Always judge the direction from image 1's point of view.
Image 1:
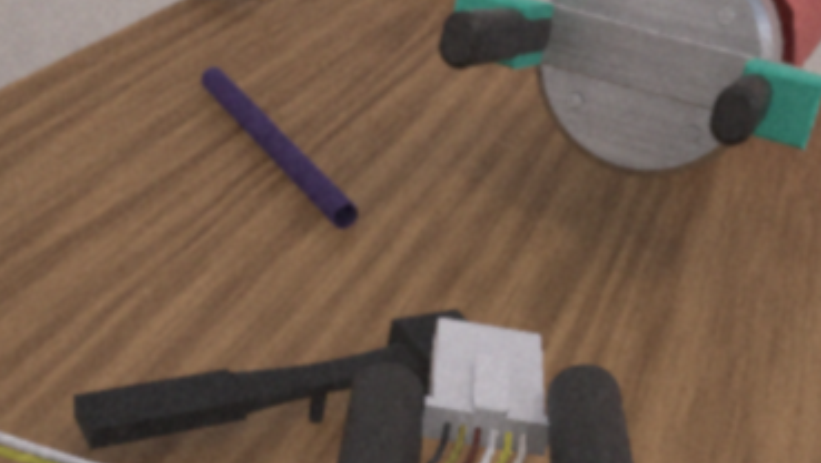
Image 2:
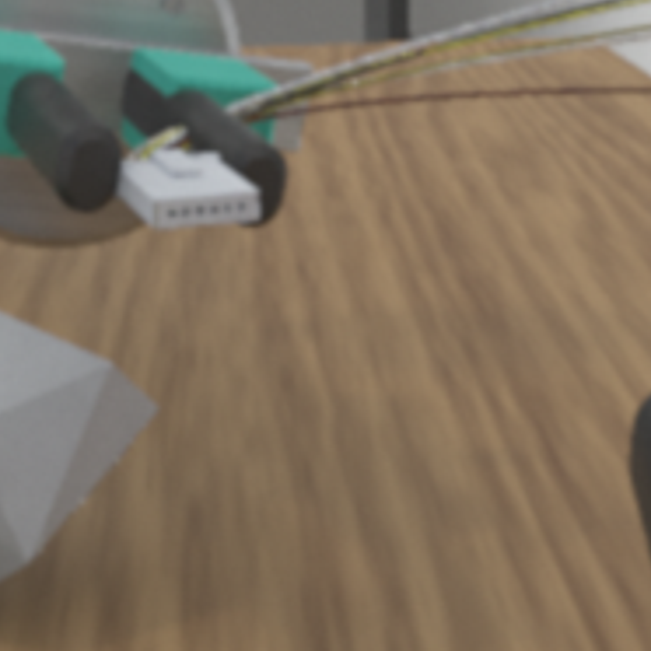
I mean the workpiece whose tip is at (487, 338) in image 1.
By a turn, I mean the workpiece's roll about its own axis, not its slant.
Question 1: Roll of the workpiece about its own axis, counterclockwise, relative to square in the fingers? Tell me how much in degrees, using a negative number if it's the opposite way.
-11
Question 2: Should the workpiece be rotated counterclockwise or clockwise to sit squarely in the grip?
Counterclockwise
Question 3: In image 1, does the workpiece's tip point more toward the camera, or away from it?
Away
